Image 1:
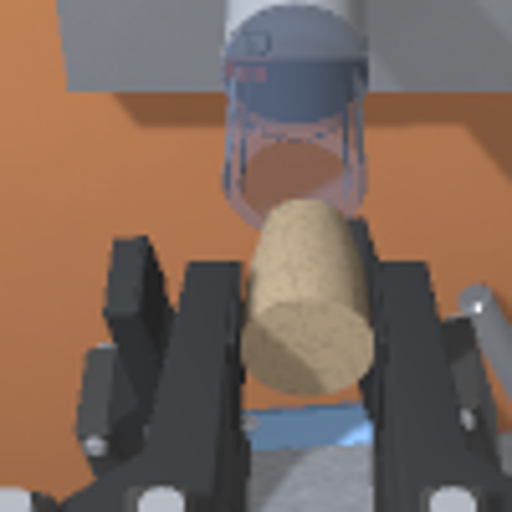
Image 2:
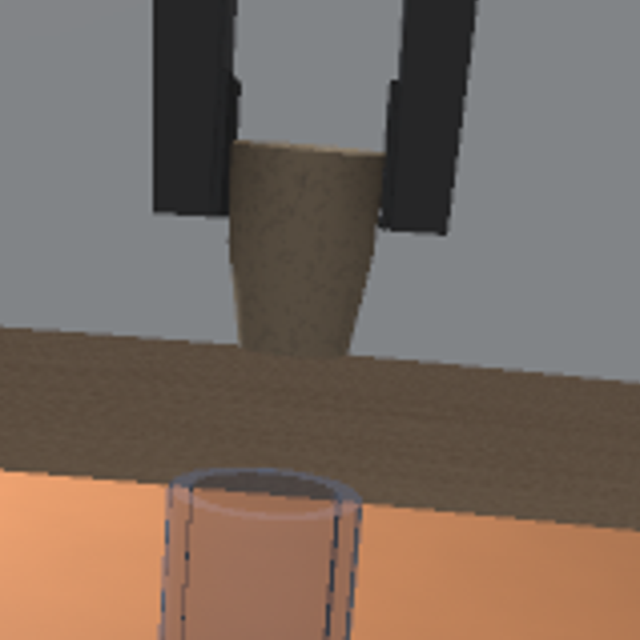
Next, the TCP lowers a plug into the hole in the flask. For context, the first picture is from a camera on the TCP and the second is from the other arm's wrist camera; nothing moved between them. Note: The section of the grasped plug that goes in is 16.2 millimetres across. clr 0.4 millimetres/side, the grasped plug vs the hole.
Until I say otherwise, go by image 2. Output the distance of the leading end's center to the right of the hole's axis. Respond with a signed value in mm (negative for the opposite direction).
2

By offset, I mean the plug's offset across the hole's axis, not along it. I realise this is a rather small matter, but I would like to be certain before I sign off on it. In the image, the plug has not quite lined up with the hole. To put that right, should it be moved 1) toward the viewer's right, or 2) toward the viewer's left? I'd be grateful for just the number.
2

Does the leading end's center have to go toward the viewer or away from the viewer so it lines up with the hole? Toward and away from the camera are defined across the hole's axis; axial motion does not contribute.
Toward

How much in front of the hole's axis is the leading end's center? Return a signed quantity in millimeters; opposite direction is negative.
-4
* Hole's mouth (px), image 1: x=294, y=184
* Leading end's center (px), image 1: x=306, y=232
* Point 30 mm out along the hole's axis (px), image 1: x=292, y=328
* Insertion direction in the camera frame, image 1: [0.00, -0.59, 0.81]
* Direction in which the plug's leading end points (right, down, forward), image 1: [-0.01, -0.56, 0.83]
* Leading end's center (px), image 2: x=293, y=348
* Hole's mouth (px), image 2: x=265, y=492
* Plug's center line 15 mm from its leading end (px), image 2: x=303, y=216
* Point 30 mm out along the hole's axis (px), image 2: x=283, y=227
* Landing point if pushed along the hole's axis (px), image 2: x=283, y=484
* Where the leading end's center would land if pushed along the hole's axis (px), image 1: x=306, y=162

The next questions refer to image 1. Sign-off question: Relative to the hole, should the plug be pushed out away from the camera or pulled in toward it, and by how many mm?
Out away from the camera, 4 mm

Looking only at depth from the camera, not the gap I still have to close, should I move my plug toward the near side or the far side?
Toward the far side.
